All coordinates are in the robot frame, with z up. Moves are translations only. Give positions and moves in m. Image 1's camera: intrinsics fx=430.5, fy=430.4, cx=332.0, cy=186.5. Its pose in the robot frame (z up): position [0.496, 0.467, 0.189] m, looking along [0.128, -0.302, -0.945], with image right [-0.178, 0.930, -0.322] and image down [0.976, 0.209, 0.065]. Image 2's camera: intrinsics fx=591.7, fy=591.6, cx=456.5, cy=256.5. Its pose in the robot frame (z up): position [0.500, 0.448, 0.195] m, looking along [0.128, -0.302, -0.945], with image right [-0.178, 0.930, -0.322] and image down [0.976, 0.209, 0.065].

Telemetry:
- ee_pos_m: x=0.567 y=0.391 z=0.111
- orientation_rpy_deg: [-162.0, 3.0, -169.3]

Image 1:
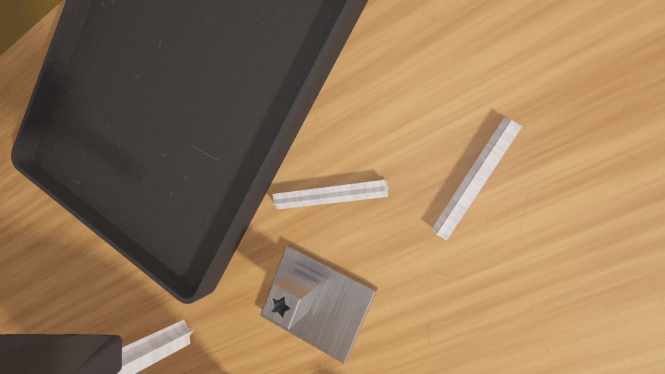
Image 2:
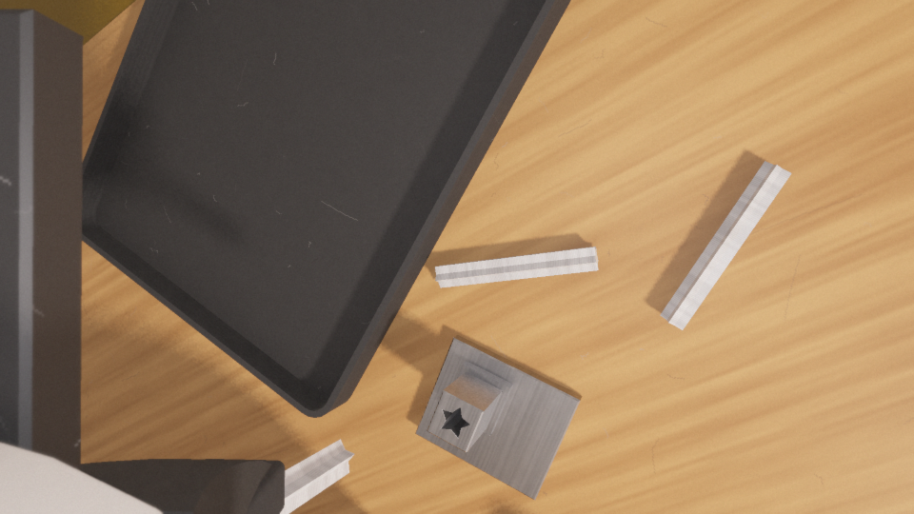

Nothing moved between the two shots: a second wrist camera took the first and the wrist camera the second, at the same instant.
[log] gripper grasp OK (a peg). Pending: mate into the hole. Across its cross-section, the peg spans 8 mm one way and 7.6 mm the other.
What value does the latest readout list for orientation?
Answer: [-162.0, 3.0, -169.3]
